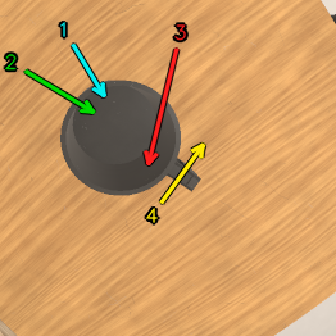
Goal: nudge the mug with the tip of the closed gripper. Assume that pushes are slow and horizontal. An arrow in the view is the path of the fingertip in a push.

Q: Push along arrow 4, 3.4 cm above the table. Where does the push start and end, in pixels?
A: From (161, 202) to (202, 145)

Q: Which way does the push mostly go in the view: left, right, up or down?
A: up

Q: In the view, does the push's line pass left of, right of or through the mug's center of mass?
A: Right of it

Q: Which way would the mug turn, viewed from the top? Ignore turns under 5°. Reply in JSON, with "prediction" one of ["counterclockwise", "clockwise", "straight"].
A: {"prediction": "counterclockwise"}
